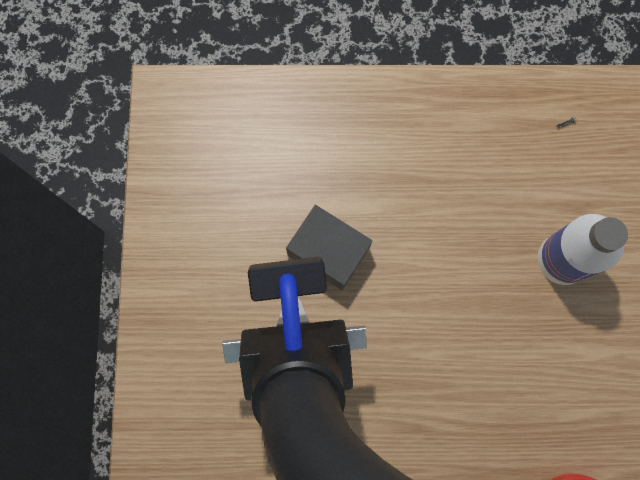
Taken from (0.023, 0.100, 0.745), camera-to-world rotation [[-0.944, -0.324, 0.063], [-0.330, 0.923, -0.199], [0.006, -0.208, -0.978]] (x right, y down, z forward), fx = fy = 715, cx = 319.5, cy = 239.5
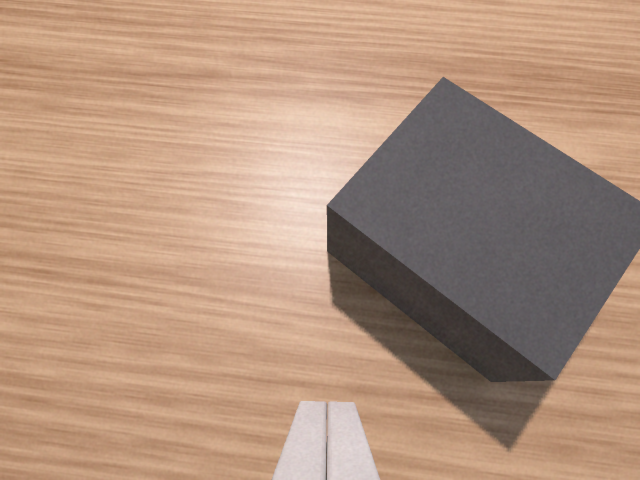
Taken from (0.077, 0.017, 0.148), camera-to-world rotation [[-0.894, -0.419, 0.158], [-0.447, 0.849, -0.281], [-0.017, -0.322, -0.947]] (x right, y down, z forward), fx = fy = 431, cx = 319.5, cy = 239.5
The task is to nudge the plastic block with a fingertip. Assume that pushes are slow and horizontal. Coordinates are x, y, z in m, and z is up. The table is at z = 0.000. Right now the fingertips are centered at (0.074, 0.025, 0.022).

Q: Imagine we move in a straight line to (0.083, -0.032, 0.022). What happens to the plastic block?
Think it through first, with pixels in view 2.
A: The push goes from (327, 417) to (381, 229).
In view 2, it goes mostly up.
The center of mass is at (468, 235).
The push's line passes left of the center of mass.
Pushing up, left of the center of mass, turns it clockwise.
Answer: It slides, and turns clockwise by about 20° (seen from above).

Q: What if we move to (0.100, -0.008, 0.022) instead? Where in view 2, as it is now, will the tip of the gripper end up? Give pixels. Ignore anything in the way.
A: (296, 269)
